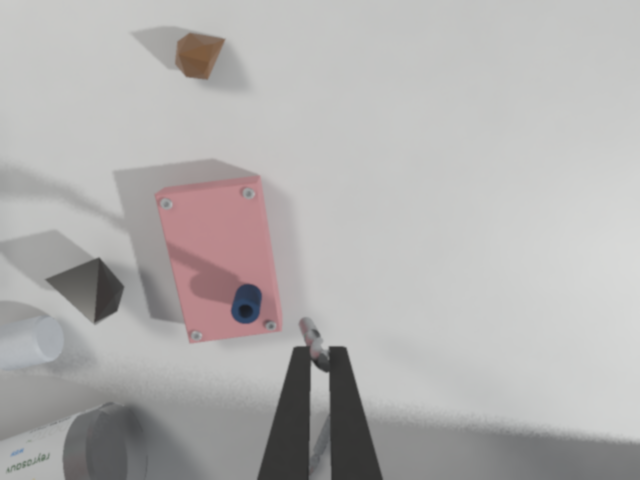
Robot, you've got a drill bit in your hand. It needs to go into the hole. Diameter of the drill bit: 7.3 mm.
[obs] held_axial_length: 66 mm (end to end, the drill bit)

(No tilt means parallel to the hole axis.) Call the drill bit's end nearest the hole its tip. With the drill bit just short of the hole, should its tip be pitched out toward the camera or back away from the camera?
Out toward the camera
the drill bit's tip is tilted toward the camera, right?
no
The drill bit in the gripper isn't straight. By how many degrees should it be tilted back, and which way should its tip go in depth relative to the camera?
17°, tip toward the camera
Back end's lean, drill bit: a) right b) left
a
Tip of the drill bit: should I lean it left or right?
Right.
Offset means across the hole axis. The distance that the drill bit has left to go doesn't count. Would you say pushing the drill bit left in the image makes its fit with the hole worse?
No
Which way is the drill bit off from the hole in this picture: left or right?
right
